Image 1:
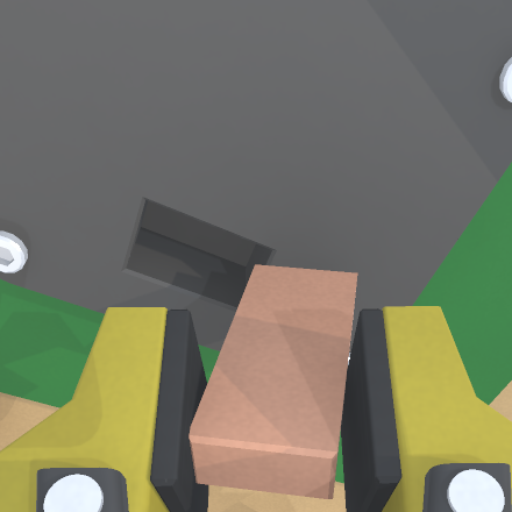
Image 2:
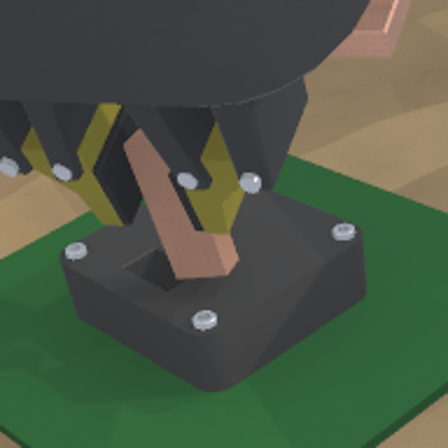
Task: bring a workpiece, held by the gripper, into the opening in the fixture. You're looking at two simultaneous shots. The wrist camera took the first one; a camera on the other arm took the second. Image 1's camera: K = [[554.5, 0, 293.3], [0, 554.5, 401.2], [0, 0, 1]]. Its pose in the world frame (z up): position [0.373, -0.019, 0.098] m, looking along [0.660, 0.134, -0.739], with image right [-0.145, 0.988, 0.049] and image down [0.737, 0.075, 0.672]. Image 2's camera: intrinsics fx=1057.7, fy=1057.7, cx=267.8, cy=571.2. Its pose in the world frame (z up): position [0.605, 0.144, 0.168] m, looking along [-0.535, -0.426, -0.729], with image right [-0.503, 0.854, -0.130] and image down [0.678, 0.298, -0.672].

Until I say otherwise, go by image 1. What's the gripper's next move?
Tilt the workpiece's tail end 11° to the right, pivoting on its leading end. Roll it 24° clockwise, as seen from its tail end. Shift the workpiece 16 mm to the left and 2 mm toward the viewer. Then push it straight in.
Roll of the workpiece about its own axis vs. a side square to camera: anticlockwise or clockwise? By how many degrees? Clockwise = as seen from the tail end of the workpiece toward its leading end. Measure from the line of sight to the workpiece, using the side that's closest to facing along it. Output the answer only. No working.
10° anticlockwise
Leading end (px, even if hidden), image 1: [305, 289]
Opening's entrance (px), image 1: [198, 261]
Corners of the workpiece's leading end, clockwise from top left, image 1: [259, 266], [354, 274], [350, 311], [260, 303]
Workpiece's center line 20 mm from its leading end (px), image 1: [285, 371]
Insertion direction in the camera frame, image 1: [-0.05, -0.67, 0.74]
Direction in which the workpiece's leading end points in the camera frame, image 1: [0.14, -0.66, 0.74]
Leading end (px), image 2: [208, 270]
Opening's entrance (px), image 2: [161, 268]
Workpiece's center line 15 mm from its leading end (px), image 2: [187, 217]
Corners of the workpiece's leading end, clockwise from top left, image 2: [190, 265], [237, 262], [226, 276], [179, 279]
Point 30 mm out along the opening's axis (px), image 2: [136, 160]
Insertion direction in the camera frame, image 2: [0.13, 0.67, 0.73]
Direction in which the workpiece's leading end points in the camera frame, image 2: [0.30, 0.70, 0.65]
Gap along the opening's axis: 3 mm
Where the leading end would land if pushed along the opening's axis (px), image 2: [210, 281]
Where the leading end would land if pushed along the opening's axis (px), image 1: [304, 278]
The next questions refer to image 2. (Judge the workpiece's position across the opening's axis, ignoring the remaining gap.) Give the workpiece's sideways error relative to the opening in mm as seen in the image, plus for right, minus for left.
+12 mm
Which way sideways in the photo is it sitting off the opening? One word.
right
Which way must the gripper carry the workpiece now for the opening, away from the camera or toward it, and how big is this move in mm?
Away from the camera, 11 mm.
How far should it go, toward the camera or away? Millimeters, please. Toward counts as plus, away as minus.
-11 mm
